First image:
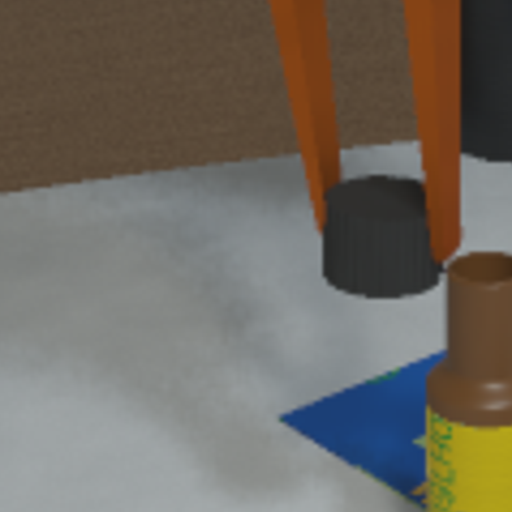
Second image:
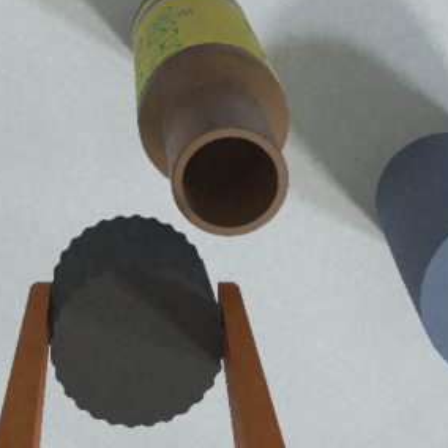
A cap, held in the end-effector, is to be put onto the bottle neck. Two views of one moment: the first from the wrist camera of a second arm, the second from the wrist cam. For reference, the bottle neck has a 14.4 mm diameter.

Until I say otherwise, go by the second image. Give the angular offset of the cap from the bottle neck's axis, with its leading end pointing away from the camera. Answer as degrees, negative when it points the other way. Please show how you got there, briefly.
Leading end at (129, 289)
10 mm back along its center line: (135, 330)
If it were straight, that would be at (130, 333)
The difference has a component of 2.0 px nearer to the camera
At about 8.06 px/mm, that's 2.0 / 8.06 = 0.2 mm
Its rear end leans asin(0.2 / 10) = 1° that way, so its leading end points further from the camera
Final answer: +1
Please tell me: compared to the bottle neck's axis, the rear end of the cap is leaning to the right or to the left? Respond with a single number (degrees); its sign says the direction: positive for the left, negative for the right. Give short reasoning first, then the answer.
Leading end at (129, 289)
10 mm back along its center line: (135, 330)
If it were straight, that would be at (130, 333)
The difference has a component of 5.7 px to the right
At about 8.82 px/mm, that's 5.7 / 8.82 = 0.6 mm
Its rear end leans asin(0.6 / 10) = 3° that way, so its leading end points to the left
Final answer: -3
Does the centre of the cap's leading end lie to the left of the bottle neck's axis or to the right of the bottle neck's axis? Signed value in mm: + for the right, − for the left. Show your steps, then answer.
Leading end at (129, 289), bottle neck at (230, 182)
Gap along the axis ≈ 1.7 mm
Pushed straight on, it lands at (129, 282)
Its miss has a component of 112.9 px to the left
Scale that way ≈ 8.12 px/mm
Offset = 112.9 / 8.12 = 13.9 mm
Final answer: -13.9
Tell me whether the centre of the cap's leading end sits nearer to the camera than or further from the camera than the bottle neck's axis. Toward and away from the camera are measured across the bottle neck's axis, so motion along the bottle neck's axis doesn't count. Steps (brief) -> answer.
The second image: leading end at (129, 289), bottle neck at (230, 182)
The first image: leading end at (382, 273), bottle neck at (487, 267)
Let g be the gap along the axis, d the offset away from the second image's camera, and s the offset to the right in the second image
s ≈ -13.9 mm
In the second image it looks 9.4 mm out along the axis: 0.4 g + 0.91 d + 0.12 s = 9.4
In the first image it looks -0.8 mm out along the axis: 0.91 g - 0.39 d - 0.15 s = -0.8
Solving: g = 1.7 mm, d = 11.4 mm
Final answer: Further
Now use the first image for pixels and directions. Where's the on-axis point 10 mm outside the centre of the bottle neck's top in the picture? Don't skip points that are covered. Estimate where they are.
(487, 213)
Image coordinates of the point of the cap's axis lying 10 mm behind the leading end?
(384, 218)
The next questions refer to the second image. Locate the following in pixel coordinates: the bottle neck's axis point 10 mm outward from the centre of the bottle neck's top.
(239, 217)
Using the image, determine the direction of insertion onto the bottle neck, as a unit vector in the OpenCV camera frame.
[0.00, -0.20, 0.98]
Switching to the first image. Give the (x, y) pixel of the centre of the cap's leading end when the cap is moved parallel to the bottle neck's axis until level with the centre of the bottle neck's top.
(382, 283)
